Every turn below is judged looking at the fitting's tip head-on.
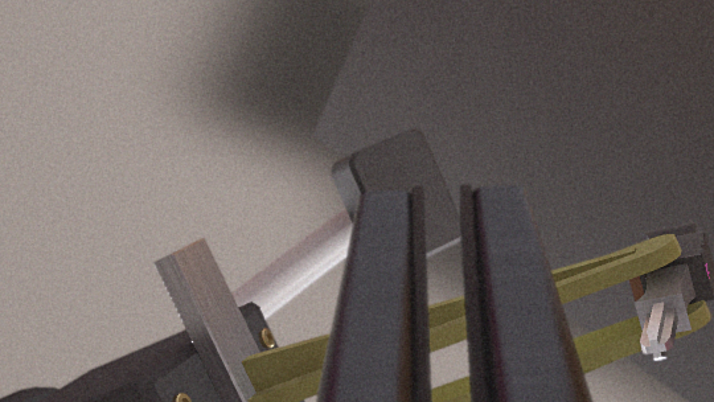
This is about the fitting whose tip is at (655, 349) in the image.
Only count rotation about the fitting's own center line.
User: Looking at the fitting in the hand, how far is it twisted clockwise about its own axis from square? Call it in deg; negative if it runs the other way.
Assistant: +9
